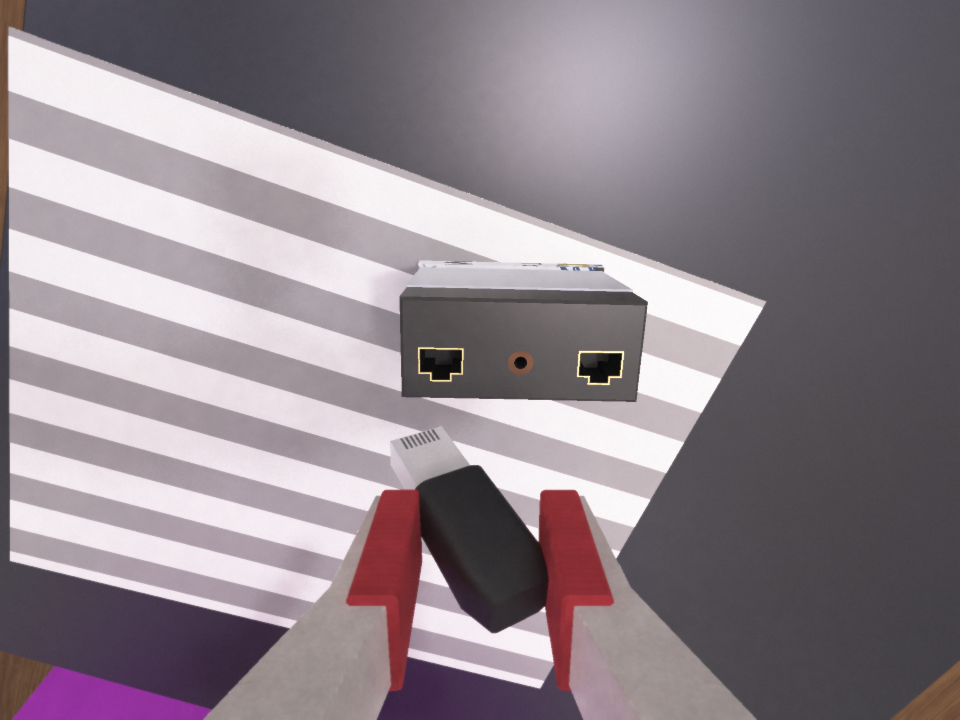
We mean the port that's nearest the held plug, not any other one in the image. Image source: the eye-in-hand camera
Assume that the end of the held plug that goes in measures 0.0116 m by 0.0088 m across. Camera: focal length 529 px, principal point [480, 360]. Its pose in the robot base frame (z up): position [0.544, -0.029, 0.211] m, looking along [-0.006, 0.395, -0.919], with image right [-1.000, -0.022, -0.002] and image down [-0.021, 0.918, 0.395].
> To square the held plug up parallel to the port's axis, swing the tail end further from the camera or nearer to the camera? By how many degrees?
nearer, 9°
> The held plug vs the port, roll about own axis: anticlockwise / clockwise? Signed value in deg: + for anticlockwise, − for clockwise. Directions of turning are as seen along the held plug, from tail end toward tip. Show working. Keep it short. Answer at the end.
Across its tip, its midline runs from [389, 452] to [440, 437]
Matched to the port, that would run from [389, 451] to [440, 437]
So it's rolled about 1° anticlockwise
Final answer: 1
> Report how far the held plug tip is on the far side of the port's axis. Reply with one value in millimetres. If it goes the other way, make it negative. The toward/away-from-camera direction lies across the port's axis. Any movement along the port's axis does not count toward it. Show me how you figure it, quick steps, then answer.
Tip at [415, 444], port at [440, 361]
Gap along the axis ≈ 43.9 mm
Pushed straight in, it lands at [433, 377]
Its miss has a component of 17.6 px further from the camera
Scale that way ≈ 3.27 px/mm
Offset = 17.6 / 3.27 = 5.4 mm
Final answer: 5.4
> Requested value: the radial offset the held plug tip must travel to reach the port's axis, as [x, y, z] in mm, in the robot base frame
[-2.2, -5.0, -0.5]
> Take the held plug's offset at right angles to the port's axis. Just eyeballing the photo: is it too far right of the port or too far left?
It's too far left.
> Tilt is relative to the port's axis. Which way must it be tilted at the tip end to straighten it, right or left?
right
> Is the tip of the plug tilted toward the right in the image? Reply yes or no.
no
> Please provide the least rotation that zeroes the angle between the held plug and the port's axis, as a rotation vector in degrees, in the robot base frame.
[15, 30, 3]
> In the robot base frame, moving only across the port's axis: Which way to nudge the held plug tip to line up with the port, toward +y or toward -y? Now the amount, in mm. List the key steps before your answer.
Move to the right ≈ 0.9 mm, along [-0.97, 0.23, 0.03]
Move further from the camera ≈ -5.4 mm, along [0.23, 0.97, 0.11]
y: 0.9 × 0.23 + -5.4 × 0.97 = -5.0 mm
Final answer: -y, 5.0 mm
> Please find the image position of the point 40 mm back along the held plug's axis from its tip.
[516, 599]
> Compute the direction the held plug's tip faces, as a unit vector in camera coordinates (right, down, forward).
[-0.48, -0.50, 0.72]
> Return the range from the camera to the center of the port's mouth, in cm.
15.3 cm
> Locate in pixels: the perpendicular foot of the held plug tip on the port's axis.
[425, 423]
